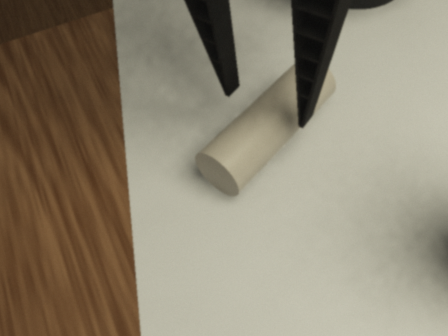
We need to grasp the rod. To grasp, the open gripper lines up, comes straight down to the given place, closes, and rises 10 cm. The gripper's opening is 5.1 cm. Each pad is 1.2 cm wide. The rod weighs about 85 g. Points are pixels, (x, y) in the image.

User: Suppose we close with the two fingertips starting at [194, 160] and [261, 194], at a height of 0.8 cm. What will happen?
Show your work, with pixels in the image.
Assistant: Way in: clear.
The fingers overlap it by 2.6 cm from their tips.
Width at the pads: 3.4 cm
Once gripped, the pads press on it head-on.
Weight: about 85 g
Center of mass: [270, 122], 4.5 cm horizontally from the middle of where it's gripped
The pads can hold that.
Answer: It's held firmly, and lifts cleanly.
